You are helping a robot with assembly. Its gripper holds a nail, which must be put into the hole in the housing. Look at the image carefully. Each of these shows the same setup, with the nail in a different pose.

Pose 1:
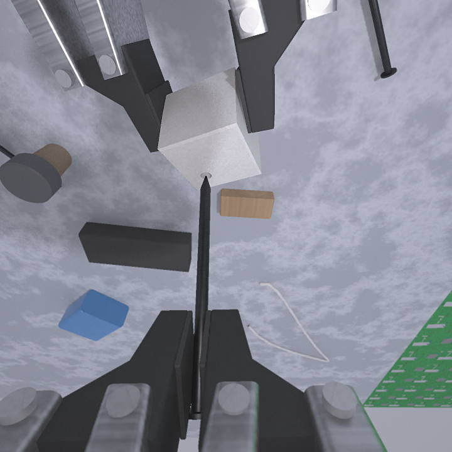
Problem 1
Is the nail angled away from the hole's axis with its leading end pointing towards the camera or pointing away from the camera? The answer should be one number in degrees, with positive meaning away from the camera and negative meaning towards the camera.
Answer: 0
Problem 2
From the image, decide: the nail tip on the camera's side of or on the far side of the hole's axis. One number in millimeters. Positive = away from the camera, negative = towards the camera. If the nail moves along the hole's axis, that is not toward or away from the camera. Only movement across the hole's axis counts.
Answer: 0.0
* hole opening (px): (206, 175)
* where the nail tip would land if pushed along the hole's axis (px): (206, 175)
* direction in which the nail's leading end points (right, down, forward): [-0.02, -0.90, 0.44]
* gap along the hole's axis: 0.2 mm

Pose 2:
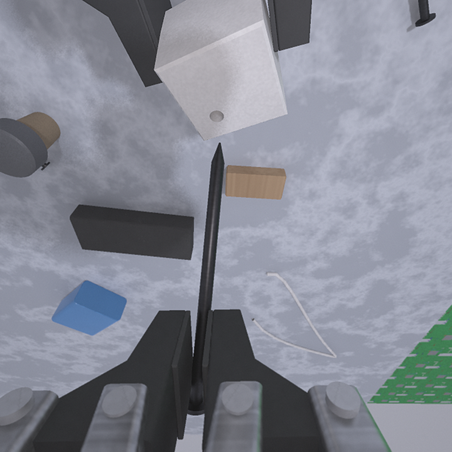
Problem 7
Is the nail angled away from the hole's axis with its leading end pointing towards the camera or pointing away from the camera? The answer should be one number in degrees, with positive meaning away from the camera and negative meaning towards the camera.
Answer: -24
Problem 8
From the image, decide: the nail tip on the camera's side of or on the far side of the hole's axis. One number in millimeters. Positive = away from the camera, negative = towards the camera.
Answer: 1.2
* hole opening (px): (216, 116)
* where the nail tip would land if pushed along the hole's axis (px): (219, 120)
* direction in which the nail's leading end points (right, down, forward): [0.09, -1.00, 0.02]
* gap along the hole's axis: 8.0 mm

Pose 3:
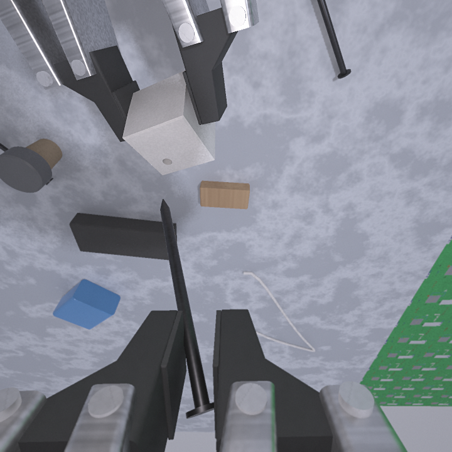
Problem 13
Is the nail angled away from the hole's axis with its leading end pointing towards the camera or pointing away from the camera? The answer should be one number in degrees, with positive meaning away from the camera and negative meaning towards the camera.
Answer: 16
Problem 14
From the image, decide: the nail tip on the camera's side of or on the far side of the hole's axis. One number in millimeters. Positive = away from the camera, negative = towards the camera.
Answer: 0.1
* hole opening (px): (167, 161)
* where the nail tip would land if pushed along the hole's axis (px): (167, 161)
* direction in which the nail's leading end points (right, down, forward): [-0.29, -0.76, 0.59]
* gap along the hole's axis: 17.4 mm

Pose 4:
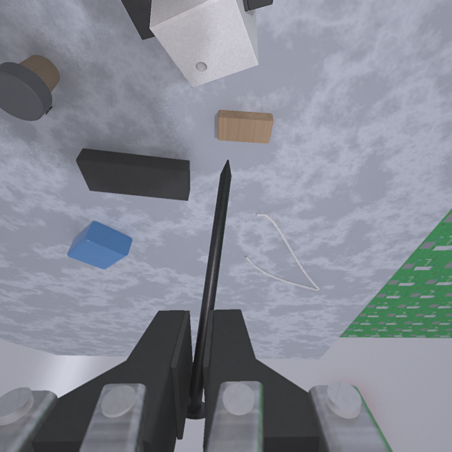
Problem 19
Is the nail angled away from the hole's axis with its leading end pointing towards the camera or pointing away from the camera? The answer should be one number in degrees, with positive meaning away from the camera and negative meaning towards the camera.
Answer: -1
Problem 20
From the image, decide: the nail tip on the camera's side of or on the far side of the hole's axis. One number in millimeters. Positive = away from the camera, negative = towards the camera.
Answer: 0.5
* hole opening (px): (201, 66)
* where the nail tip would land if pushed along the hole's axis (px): (226, 69)
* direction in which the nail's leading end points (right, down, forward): [0.12, -0.96, 0.25]
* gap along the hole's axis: 33.3 mm

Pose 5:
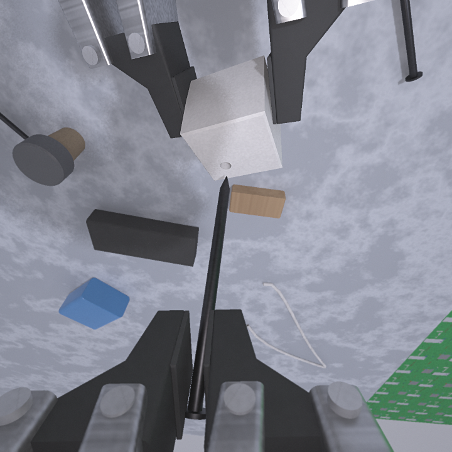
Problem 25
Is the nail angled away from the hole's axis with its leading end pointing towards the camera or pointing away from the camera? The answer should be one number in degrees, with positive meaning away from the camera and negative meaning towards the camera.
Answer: 0
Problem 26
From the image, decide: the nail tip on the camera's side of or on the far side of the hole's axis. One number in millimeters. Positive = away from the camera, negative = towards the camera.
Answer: 2.9
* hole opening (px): (225, 165)
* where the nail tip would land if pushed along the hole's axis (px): (227, 171)
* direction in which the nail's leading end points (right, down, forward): [0.10, -0.89, 0.43]
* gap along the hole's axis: 2.3 mm

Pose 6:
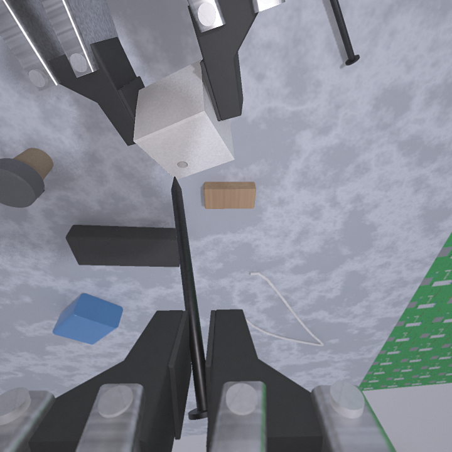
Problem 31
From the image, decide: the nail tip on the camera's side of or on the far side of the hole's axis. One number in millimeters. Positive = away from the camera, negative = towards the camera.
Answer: -2.9
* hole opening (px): (182, 164)
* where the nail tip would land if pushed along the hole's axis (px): (174, 159)
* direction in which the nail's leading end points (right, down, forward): [-0.20, -0.89, 0.41]
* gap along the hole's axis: 7.6 mm
